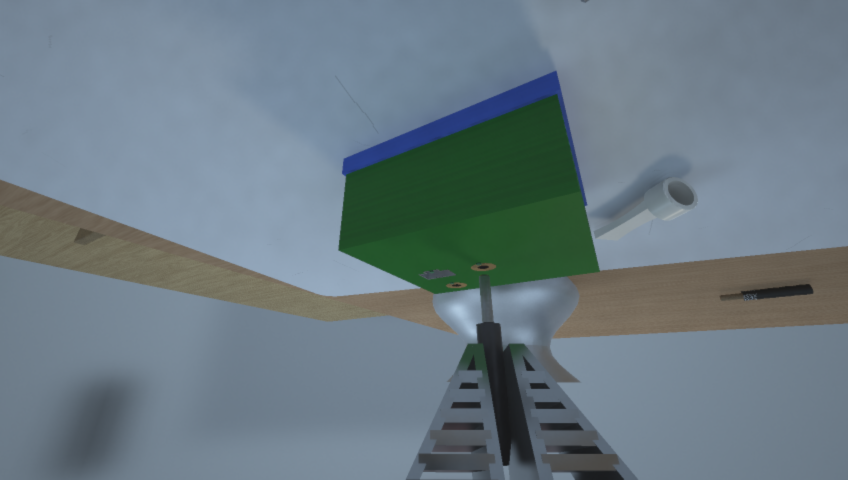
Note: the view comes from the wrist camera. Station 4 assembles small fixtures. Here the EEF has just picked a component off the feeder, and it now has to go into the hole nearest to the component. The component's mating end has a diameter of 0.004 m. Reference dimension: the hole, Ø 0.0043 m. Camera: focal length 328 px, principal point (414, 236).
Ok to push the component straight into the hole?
Yes. It's lined up and straight, so guide it straight in.
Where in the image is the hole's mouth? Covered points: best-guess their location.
(483, 267)
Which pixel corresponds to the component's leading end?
(484, 275)
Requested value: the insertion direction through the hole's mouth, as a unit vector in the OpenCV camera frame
[0.00, -0.92, 0.40]
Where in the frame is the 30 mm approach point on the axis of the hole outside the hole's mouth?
(490, 350)
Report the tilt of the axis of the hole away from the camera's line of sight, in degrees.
72
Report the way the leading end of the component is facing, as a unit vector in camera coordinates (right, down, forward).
[0.00, -0.92, 0.40]
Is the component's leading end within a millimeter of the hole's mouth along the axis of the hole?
No
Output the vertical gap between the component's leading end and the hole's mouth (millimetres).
3.2
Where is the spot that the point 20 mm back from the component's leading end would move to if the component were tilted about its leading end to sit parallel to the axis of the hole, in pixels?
(488, 330)
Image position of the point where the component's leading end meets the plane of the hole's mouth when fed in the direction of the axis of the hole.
(483, 267)
